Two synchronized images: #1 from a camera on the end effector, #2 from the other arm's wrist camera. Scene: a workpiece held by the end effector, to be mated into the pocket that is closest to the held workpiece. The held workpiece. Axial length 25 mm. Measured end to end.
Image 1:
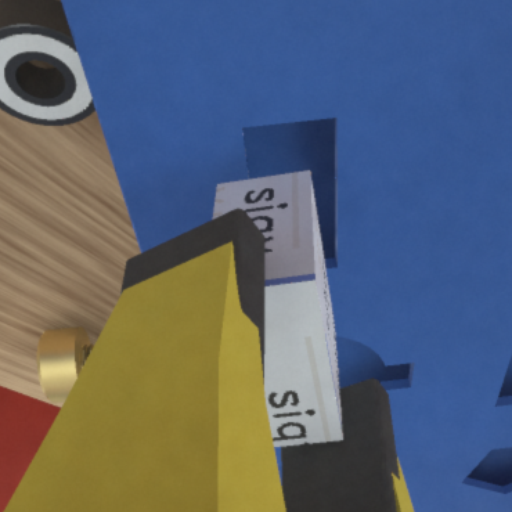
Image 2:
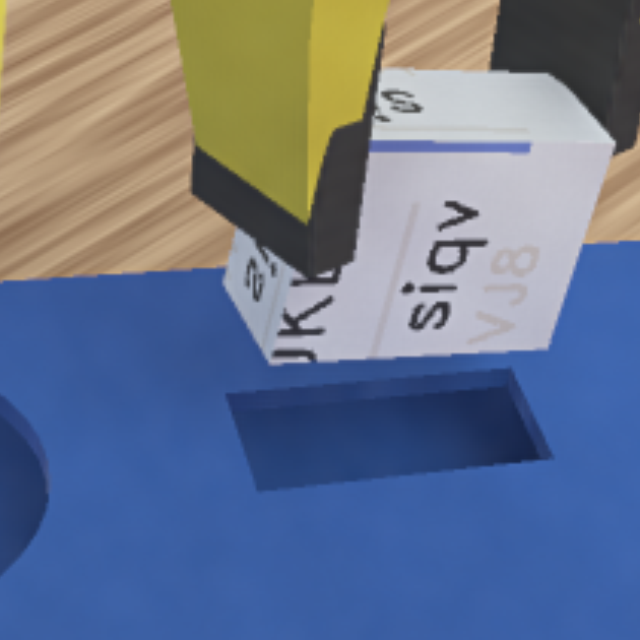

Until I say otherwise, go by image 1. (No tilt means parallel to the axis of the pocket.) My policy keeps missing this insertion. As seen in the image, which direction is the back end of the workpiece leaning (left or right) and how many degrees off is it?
Left, 5 degrees

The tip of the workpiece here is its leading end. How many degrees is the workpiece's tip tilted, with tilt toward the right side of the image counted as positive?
5°
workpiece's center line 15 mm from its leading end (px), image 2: [423, 194]
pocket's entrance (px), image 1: [295, 205]
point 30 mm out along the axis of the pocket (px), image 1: [316, 337]

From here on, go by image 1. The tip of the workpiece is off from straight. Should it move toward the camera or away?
toward

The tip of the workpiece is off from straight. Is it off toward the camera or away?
away
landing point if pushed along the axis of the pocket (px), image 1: [275, 212]
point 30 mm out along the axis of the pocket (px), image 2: [436, 201]

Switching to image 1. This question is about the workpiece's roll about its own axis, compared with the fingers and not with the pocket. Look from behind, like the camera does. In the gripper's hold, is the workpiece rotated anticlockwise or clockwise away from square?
It's rotated clockwise by 20 degrees.
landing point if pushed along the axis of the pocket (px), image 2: [371, 404]
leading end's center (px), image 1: [281, 261]

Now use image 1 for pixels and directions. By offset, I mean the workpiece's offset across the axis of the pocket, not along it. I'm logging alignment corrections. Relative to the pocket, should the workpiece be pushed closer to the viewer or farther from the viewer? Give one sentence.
It should be pushed closer to the viewer.

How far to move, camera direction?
1 mm toward the camera.
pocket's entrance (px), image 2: [391, 426]

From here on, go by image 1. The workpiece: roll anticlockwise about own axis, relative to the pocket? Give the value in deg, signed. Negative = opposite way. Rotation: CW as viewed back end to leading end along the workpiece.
6

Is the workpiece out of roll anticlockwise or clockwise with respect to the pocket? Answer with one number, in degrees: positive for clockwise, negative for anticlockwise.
-6
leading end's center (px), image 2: [388, 316]

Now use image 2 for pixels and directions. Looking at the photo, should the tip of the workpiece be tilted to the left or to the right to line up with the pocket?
To the right.

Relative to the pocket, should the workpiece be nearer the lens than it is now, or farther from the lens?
Nearer
